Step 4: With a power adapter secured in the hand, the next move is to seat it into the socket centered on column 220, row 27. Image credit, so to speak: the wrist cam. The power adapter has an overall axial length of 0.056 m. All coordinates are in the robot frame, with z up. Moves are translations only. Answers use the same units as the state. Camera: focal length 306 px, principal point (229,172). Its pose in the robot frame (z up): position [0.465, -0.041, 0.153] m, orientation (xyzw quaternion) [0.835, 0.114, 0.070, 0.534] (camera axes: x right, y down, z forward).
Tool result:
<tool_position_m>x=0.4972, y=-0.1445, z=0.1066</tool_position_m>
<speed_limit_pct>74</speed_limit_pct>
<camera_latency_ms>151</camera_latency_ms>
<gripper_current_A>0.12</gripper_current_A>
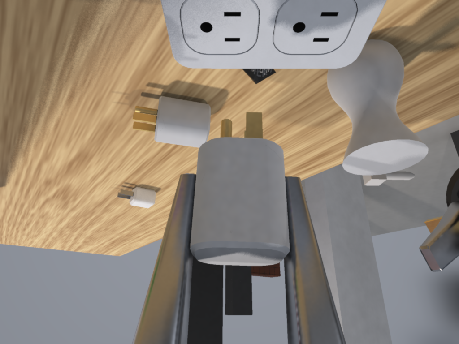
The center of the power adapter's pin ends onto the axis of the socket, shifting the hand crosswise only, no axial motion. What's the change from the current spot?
x=-0.0127, y=0.0134, z=0.0000

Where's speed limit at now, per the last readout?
74%

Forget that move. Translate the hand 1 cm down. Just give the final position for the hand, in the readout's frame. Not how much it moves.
x=0.4972, y=-0.1445, z=0.0966
